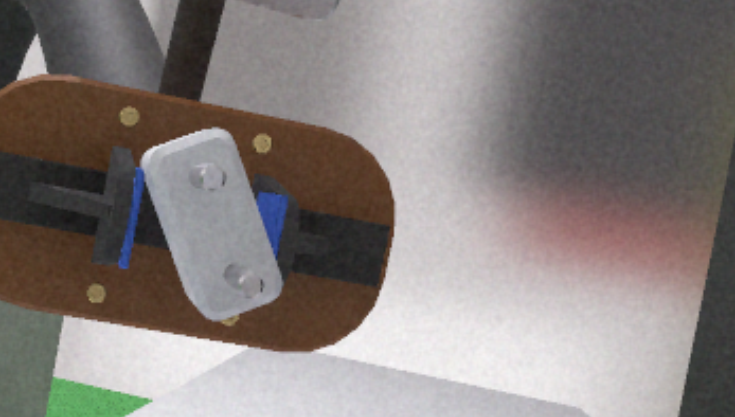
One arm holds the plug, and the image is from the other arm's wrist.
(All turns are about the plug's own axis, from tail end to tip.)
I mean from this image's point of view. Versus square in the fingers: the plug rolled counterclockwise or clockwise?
counterclockwise
